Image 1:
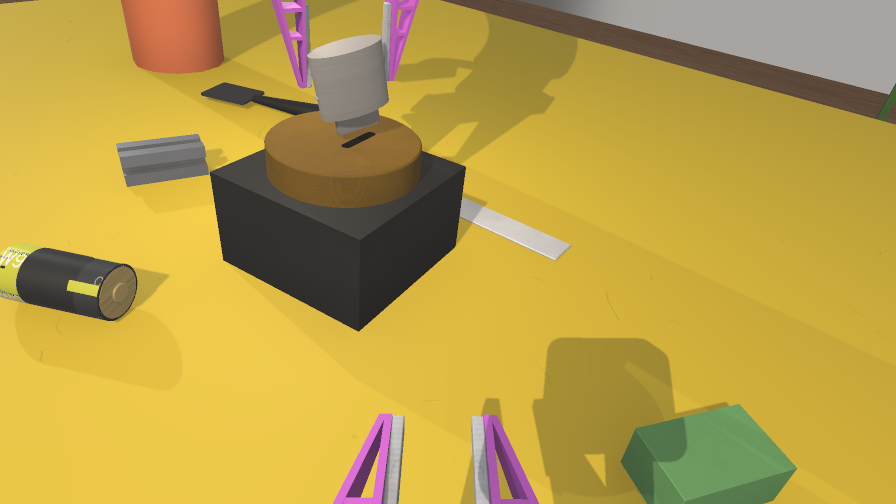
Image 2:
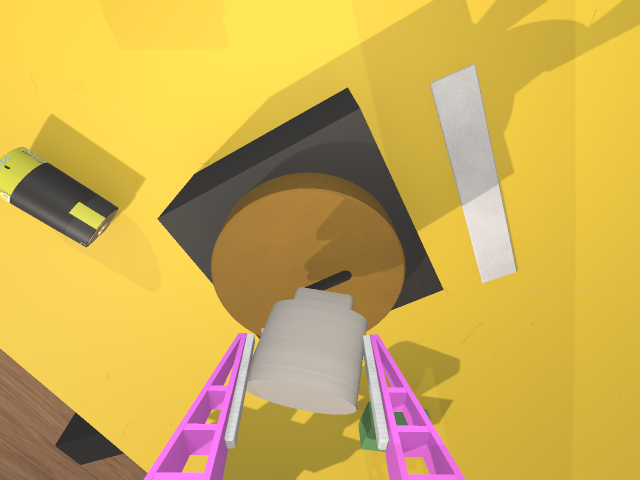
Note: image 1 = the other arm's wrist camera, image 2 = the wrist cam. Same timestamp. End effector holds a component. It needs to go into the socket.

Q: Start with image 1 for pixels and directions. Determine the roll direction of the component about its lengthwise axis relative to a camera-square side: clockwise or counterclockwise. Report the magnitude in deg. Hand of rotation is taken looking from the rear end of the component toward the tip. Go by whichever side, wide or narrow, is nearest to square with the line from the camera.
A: Counterclockwise, 17 degrees
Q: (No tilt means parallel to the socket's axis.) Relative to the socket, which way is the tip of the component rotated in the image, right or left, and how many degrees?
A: Right, 9 degrees
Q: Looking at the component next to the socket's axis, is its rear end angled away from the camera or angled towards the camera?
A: Towards
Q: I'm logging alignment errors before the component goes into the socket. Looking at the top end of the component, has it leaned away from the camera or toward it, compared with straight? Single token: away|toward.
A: toward
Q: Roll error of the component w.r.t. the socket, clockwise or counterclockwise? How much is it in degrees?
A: Clockwise, 30 degrees
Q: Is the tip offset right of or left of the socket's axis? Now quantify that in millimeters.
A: 0.0 mm
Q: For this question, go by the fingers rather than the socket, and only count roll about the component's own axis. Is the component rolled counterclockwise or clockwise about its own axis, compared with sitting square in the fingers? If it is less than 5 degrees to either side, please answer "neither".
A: neither
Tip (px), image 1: (358, 127)
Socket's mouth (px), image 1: (358, 139)
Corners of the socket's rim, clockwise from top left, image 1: (339, 145), (369, 131), (377, 134), (347, 148)
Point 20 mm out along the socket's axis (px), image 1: (359, 100)
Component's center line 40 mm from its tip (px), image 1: (345, 49)
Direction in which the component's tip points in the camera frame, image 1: [0.03, 0.68, 0.73]
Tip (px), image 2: (324, 294)
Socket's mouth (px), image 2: (324, 284)
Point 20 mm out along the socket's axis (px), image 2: (325, 320)
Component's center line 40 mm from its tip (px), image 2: (298, 392)
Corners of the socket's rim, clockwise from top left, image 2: (295, 291), (347, 268), (353, 277), (301, 300)
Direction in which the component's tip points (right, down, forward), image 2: [0.21, -0.57, 0.79]
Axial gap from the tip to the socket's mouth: 6.3 mm
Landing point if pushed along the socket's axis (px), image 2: (324, 283)
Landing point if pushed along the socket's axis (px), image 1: (358, 139)
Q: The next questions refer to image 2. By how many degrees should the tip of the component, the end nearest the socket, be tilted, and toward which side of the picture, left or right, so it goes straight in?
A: 13° to the left
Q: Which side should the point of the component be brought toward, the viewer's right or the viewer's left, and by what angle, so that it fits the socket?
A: The viewer's left, 13°
